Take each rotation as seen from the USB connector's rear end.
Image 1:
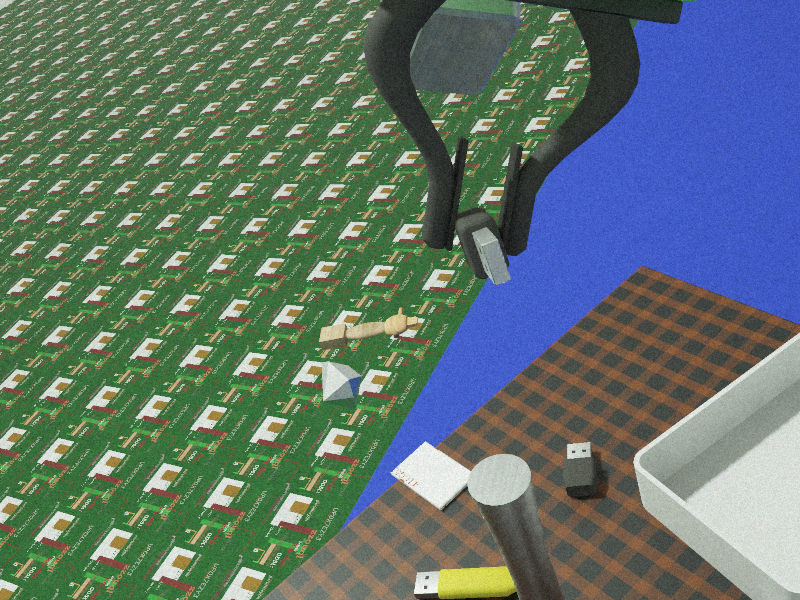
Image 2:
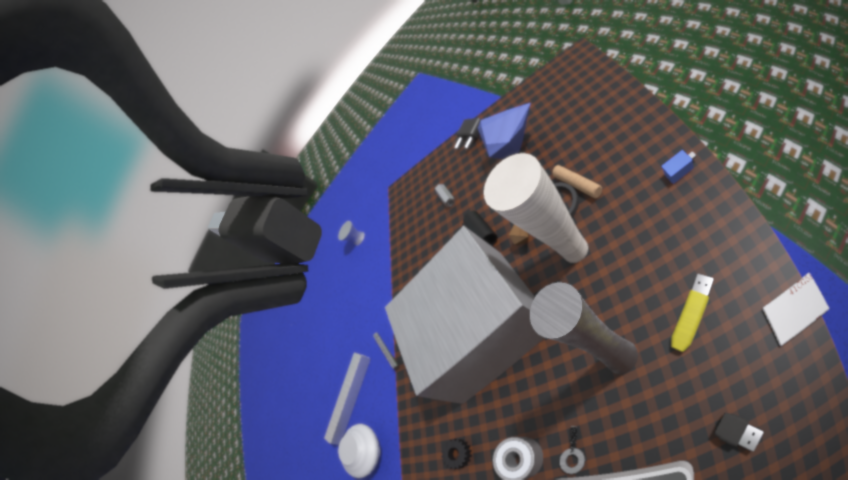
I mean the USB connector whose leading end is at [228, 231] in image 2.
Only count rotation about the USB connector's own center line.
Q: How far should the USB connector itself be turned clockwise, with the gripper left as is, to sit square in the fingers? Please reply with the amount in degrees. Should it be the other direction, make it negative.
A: -28
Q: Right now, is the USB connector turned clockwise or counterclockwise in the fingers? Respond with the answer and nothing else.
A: clockwise
